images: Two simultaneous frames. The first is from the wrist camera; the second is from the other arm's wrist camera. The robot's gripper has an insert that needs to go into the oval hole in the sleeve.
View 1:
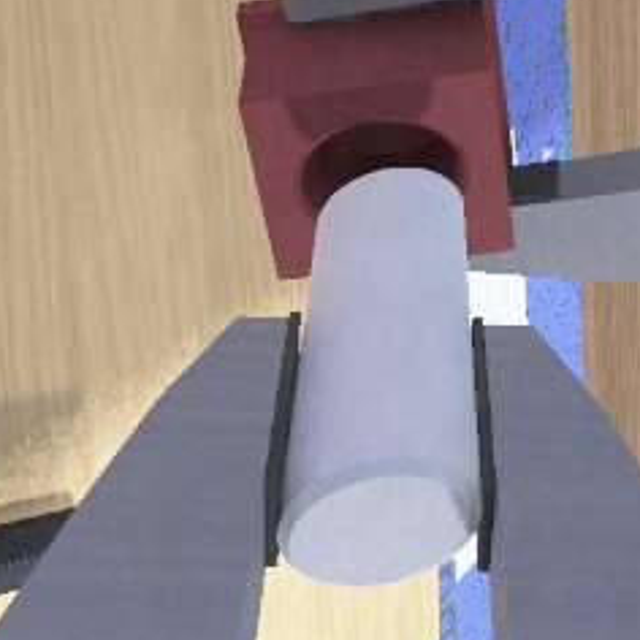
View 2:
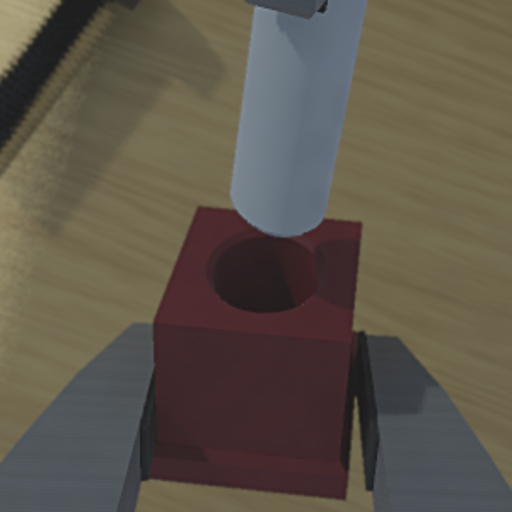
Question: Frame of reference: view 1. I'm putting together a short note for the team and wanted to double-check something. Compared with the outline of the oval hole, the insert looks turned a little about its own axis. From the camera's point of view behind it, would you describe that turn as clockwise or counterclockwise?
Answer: Counterclockwise

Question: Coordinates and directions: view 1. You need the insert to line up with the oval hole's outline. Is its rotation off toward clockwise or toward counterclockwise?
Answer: It's off toward counterclockwise.

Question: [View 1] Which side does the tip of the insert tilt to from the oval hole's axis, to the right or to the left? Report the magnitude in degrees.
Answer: right, 1°

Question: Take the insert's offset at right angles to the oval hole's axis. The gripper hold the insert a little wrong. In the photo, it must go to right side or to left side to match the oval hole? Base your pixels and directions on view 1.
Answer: Left side

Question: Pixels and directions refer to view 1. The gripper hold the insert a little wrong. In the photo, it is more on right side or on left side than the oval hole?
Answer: Right side

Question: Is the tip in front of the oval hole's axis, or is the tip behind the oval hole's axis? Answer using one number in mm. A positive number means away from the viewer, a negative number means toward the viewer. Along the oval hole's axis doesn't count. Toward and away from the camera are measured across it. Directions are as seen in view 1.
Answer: -1.2

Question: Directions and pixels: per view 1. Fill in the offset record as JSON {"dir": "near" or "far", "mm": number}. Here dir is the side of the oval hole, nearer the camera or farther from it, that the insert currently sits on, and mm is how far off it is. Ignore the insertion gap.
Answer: {"dir": "near", "mm": 1.2}

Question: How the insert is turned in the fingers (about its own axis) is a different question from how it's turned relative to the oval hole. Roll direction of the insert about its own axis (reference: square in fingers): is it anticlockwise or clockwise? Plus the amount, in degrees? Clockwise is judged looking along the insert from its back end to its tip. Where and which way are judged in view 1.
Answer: anticlockwise, 22°

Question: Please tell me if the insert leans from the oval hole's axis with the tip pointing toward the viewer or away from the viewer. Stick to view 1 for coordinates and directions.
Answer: away

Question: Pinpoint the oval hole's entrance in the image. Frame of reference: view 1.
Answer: (381, 179)

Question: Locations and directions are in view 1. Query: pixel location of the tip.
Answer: (390, 215)

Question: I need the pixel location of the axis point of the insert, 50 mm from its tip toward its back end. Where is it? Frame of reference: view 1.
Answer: (381, 469)

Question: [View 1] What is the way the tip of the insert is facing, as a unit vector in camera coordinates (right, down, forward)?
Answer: [-0.04, -0.47, 0.88]

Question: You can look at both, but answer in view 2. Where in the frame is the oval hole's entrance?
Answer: (267, 267)

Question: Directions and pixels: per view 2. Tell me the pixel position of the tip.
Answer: (277, 206)

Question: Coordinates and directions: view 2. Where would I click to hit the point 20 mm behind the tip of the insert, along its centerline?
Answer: (300, 61)

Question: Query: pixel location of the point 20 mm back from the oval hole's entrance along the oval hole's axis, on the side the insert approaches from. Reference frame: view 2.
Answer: (272, 134)

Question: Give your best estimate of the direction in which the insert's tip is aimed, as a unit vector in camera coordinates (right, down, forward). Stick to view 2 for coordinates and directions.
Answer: [-0.17, 0.82, 0.55]

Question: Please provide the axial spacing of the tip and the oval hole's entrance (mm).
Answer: 10.4 mm

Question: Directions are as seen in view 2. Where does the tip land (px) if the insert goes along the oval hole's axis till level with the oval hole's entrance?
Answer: (274, 272)

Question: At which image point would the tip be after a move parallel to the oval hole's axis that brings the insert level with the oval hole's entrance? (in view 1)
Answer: (389, 170)

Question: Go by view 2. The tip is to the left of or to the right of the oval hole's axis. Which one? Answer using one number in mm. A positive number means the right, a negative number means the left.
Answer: 1.0

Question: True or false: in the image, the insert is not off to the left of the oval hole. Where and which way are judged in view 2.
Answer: True

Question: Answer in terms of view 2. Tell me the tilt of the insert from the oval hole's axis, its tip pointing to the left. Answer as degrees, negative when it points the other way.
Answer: 6

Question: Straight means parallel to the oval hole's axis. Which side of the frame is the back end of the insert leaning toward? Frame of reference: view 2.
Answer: Right
